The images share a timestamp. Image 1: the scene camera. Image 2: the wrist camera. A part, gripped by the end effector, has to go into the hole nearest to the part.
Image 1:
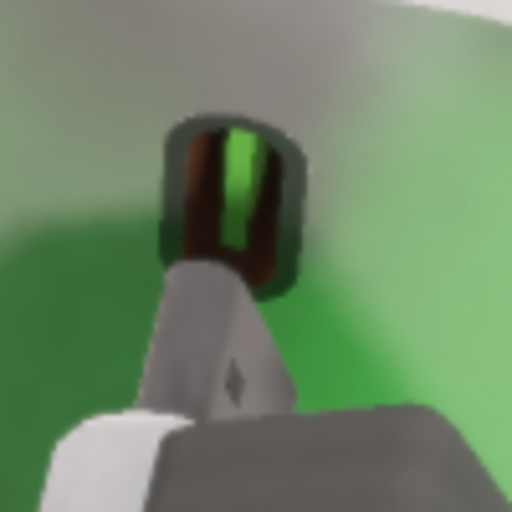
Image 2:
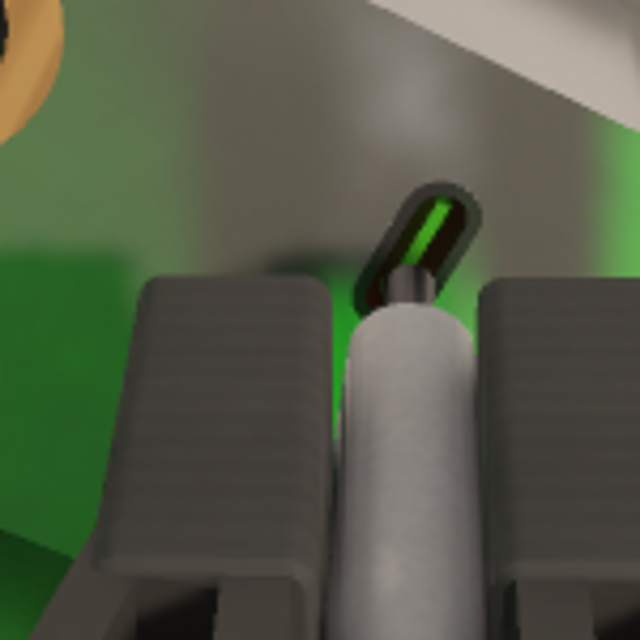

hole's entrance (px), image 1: [232, 209]
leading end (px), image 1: [234, 330]
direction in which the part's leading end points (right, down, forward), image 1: [0.21, -0.82, 0.54]
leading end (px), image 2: [403, 325]
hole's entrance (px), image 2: [416, 258]
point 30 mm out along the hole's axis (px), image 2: [418, 591]
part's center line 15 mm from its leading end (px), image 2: [402, 482]
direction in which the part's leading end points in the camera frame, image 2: [0.02, -0.55, 0.84]
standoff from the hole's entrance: 2.6 mm
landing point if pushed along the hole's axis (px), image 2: [403, 301]
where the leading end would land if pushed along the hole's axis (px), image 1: [250, 263]
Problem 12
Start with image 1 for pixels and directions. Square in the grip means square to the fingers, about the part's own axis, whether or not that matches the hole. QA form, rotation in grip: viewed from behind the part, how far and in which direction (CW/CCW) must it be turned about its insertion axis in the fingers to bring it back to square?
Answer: 8° CCW
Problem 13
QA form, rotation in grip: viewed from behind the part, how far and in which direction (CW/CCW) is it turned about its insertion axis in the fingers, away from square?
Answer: 8° CW
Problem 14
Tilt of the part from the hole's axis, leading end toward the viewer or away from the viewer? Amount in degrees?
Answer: 0 deg
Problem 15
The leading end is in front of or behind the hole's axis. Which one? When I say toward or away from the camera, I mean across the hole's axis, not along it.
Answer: behind
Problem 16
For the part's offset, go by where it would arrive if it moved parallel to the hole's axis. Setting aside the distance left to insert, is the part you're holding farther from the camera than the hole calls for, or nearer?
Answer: Farther
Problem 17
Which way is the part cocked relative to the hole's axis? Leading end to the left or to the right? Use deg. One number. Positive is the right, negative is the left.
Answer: 0
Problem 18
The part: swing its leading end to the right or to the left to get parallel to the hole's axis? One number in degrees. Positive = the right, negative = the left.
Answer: 0
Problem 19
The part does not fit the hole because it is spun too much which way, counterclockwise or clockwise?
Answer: counterclockwise
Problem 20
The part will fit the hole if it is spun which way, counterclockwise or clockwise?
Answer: clockwise
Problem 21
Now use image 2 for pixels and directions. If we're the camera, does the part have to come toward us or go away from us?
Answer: toward us
